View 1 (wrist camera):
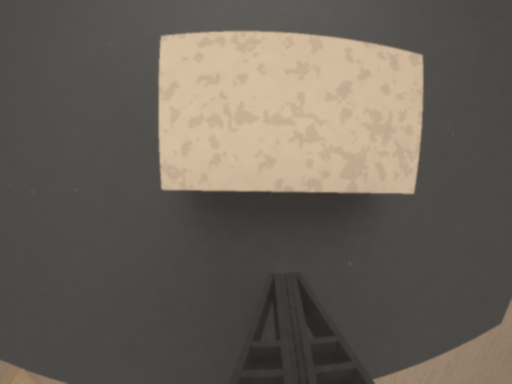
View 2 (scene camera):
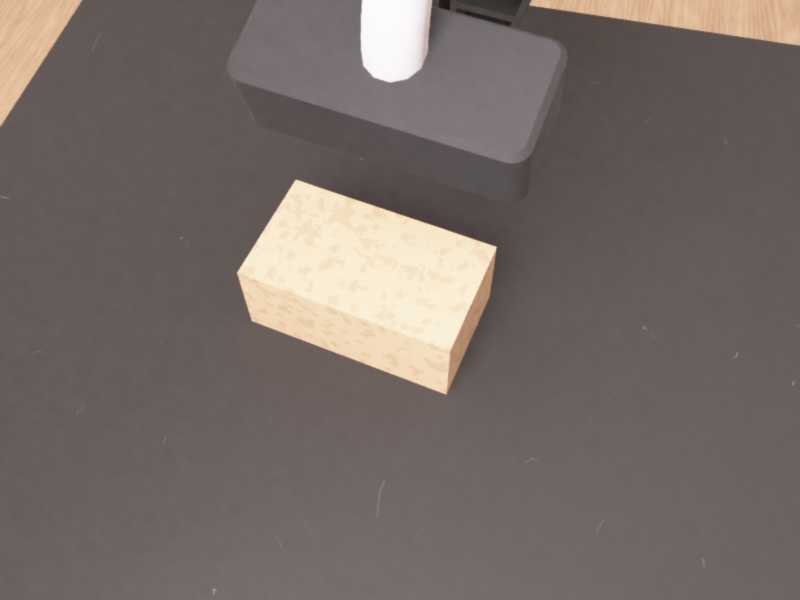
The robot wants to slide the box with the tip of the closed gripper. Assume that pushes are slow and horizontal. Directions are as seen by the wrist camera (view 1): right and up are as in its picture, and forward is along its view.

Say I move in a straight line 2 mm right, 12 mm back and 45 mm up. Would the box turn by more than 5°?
No
